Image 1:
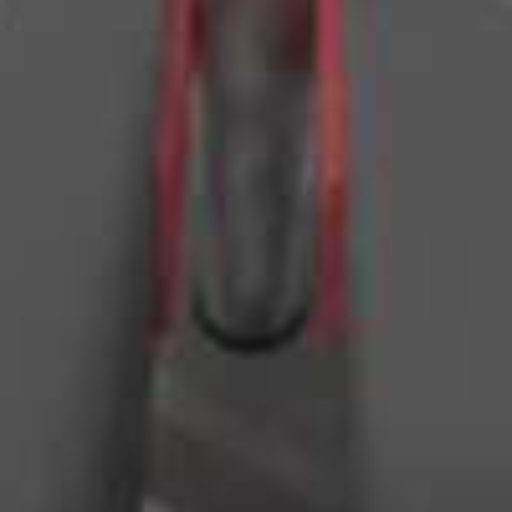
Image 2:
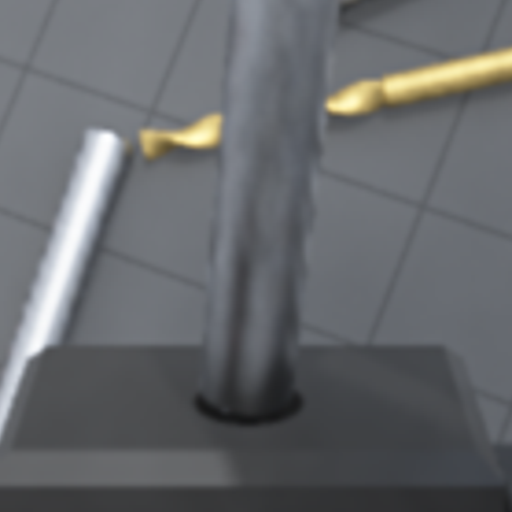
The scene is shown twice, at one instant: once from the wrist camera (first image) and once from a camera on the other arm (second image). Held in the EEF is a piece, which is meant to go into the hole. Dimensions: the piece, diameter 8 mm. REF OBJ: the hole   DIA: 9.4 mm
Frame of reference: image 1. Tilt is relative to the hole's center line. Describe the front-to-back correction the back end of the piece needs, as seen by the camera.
Leaning away from the camera
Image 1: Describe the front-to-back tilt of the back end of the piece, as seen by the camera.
Leaning toward the camera
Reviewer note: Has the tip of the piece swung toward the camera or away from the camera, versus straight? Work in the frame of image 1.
The tip has swung 10° away from the camera.
